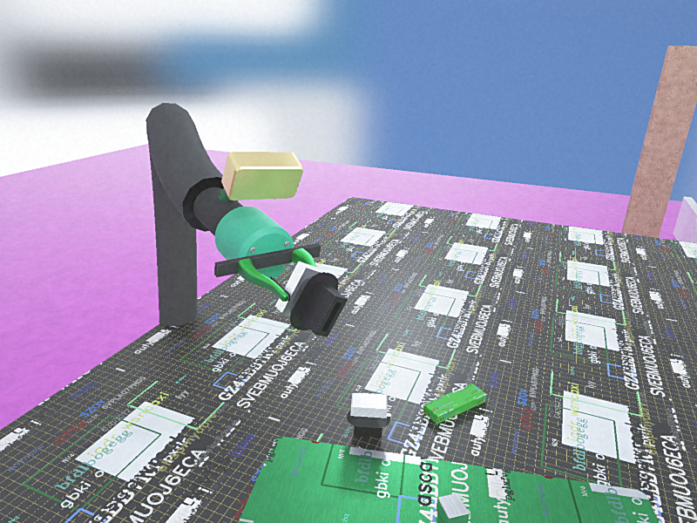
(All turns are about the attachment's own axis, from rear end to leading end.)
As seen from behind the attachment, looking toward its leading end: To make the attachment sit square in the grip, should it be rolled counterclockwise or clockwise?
Clockwise
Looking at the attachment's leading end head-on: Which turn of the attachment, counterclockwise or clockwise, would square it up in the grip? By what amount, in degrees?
27 degrees counterclockwise
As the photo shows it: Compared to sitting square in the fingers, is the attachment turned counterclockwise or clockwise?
Clockwise
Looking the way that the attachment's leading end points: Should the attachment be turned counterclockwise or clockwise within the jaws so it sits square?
Clockwise
